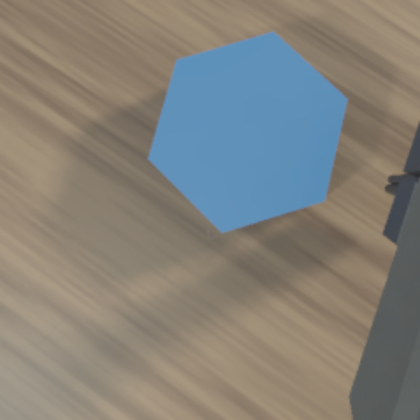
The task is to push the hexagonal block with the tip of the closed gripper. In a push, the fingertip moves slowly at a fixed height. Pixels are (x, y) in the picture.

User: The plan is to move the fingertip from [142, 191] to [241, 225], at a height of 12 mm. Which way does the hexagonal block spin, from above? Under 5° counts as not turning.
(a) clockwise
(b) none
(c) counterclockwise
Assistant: c
